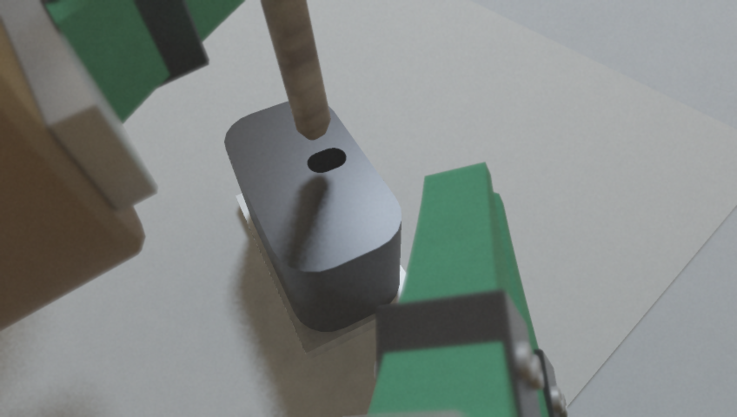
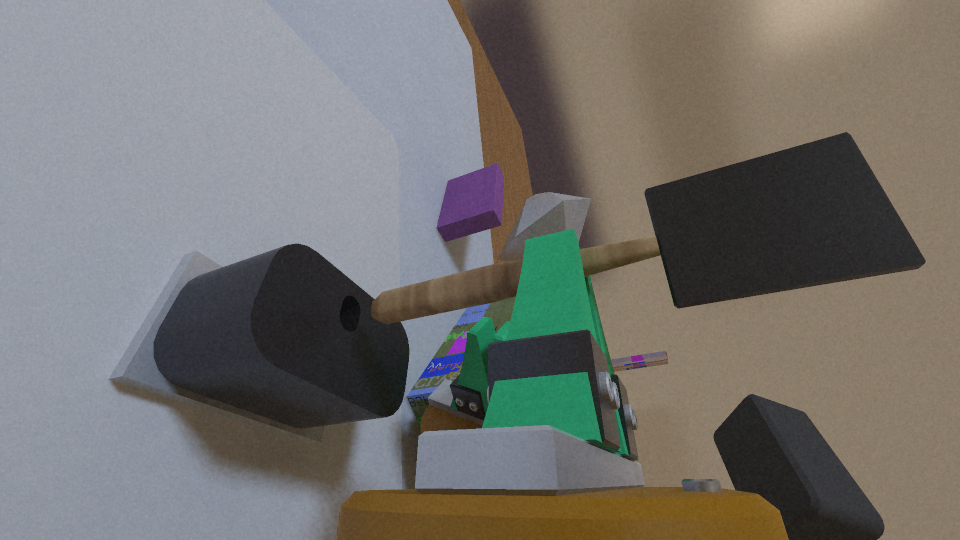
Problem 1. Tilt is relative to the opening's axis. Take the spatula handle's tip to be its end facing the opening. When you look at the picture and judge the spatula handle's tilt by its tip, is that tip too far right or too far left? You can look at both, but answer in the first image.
The tip is too far right.
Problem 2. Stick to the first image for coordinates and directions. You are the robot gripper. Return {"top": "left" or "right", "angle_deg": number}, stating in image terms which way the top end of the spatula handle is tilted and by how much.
{"top": "left", "angle_deg": 4}
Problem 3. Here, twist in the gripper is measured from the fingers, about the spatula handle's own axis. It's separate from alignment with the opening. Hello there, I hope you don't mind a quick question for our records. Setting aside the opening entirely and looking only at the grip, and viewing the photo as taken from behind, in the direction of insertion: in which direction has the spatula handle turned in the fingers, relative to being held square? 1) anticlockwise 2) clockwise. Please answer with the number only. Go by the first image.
1
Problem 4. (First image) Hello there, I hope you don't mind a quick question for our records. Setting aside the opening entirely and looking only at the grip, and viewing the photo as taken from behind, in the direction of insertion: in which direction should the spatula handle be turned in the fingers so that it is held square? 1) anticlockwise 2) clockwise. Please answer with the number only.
2
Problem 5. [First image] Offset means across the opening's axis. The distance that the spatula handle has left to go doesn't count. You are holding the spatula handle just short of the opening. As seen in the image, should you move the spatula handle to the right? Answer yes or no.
Yes
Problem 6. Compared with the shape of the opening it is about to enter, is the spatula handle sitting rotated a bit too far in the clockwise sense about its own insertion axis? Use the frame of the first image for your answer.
No
